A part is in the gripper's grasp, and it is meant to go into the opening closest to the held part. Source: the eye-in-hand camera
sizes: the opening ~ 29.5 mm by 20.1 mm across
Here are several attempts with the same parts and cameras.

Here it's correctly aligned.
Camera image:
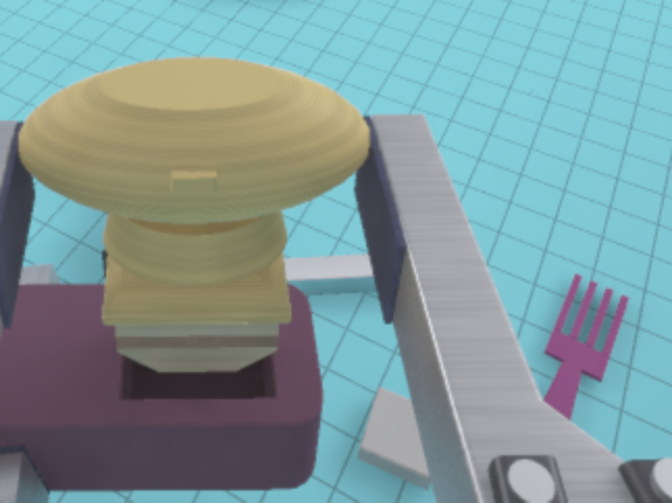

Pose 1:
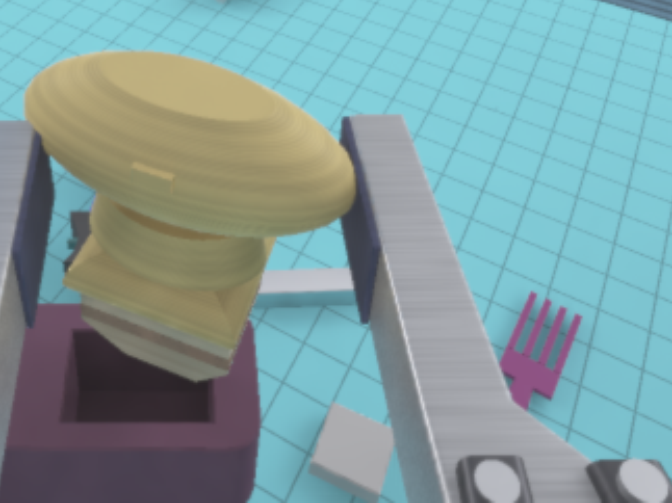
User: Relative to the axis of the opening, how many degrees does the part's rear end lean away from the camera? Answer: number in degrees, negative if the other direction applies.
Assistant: -1
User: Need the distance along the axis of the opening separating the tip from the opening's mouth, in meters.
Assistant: 0.0064 m

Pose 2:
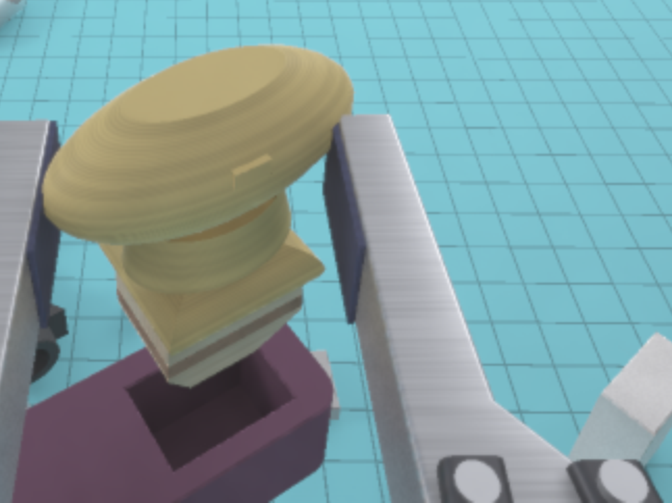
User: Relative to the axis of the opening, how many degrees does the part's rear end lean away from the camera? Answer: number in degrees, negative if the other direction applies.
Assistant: 0
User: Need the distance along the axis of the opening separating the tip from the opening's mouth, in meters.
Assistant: 0.0154 m

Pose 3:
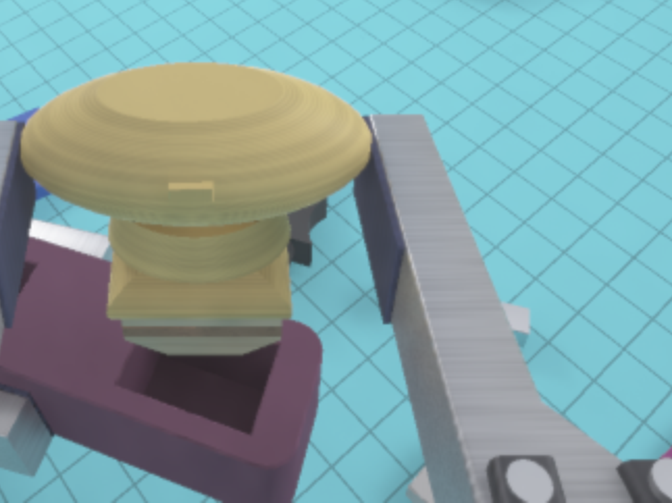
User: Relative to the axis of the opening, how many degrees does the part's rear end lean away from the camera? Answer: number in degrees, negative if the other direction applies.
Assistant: 0
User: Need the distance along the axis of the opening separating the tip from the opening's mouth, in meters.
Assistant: 0.0115 m

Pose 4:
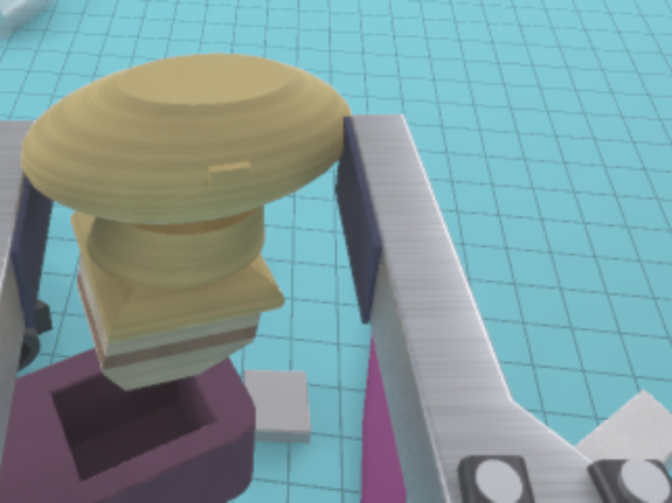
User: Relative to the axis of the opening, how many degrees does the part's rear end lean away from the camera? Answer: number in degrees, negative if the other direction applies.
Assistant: 3
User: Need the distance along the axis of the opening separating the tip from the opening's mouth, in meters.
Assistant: 0.0189 m

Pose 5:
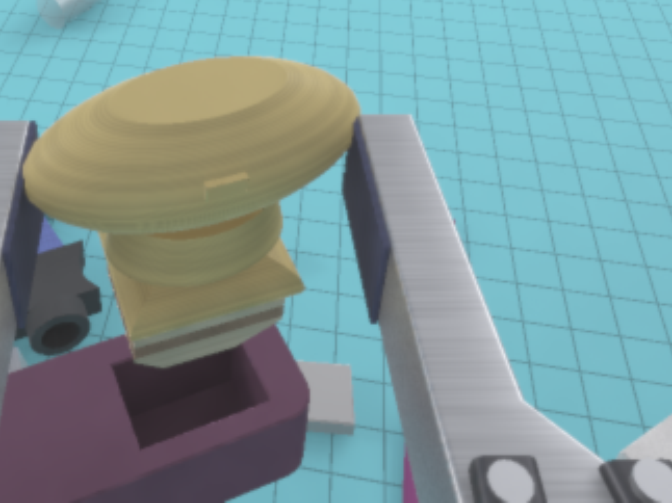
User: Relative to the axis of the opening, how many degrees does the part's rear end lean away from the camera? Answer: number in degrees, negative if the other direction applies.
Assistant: -4
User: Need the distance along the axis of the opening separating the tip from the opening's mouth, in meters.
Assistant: 0.0197 m

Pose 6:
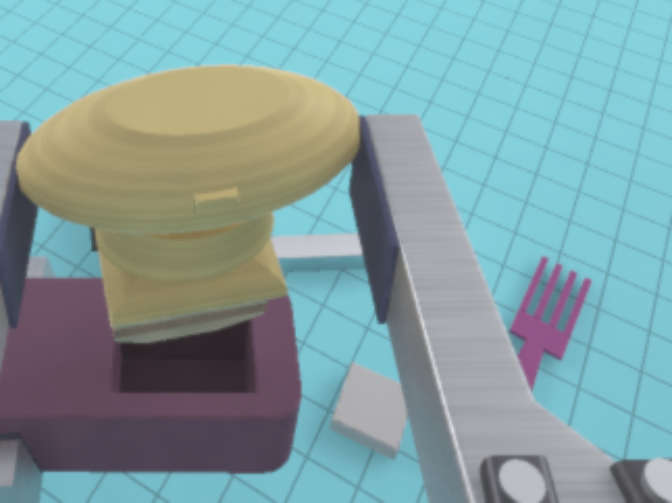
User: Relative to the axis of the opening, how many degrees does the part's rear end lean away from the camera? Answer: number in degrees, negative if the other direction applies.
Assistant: -6
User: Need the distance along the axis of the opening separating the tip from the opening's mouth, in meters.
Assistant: 0.0094 m
